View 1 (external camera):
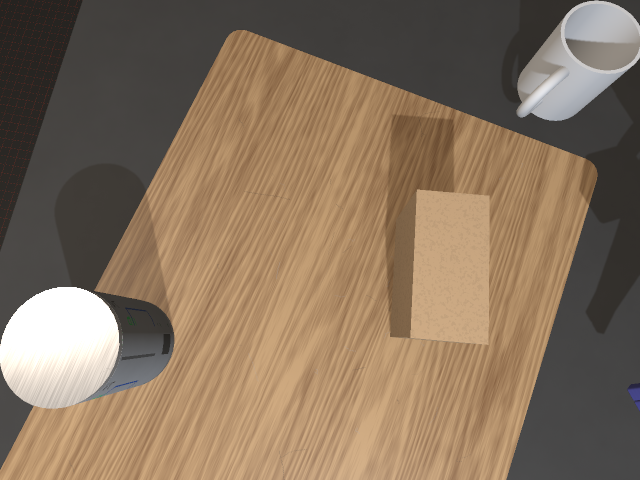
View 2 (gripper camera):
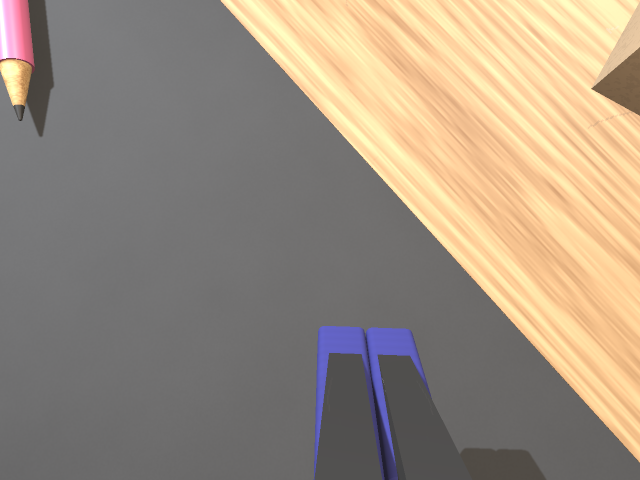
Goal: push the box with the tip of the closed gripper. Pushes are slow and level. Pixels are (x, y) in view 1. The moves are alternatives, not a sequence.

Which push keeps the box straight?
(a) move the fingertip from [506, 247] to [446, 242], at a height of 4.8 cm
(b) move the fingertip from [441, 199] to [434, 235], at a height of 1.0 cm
(b)
